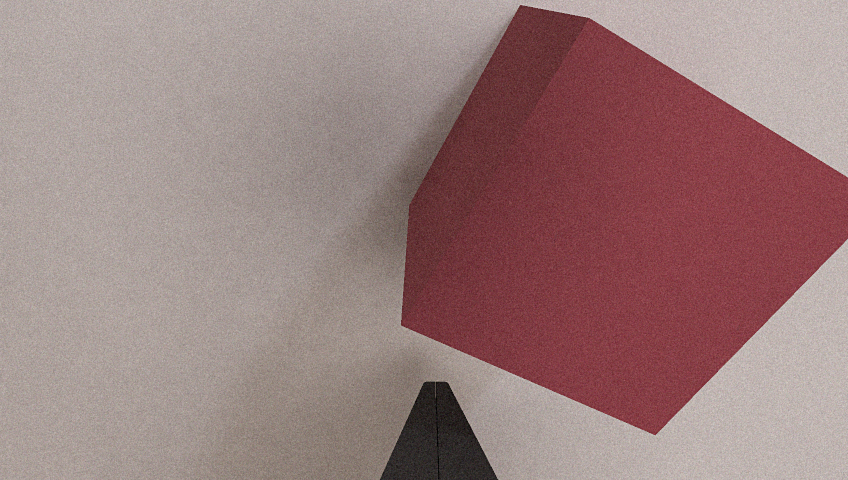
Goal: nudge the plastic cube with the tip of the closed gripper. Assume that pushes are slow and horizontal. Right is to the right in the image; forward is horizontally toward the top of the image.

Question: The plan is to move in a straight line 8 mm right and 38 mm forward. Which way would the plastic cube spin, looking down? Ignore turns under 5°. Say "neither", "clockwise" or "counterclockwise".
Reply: clockwise

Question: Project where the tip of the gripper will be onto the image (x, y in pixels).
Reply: (480, 230)

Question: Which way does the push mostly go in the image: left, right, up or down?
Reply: up

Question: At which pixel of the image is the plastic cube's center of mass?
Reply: (582, 203)

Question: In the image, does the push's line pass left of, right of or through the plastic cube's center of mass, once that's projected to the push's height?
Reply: Left of it
